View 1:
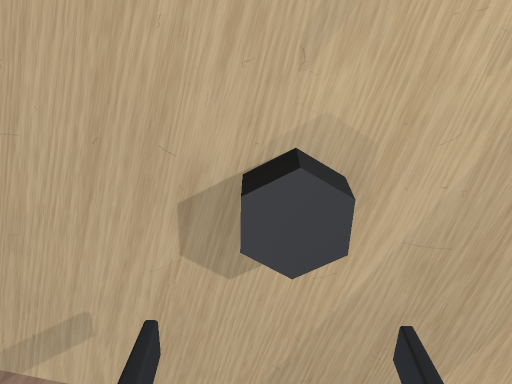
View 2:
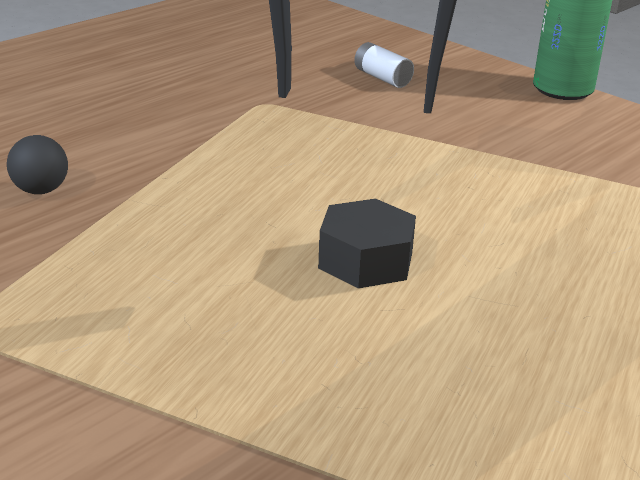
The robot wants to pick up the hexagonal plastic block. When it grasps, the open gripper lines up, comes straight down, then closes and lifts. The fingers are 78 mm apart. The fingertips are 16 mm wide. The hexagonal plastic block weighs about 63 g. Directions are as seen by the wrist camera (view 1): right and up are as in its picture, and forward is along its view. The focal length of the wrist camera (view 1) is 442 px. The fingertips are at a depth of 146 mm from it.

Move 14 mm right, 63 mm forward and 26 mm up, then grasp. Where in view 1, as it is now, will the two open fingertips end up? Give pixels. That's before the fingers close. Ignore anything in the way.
[217, 239] and [382, 243]

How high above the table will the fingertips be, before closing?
37 mm

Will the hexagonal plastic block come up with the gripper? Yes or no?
No
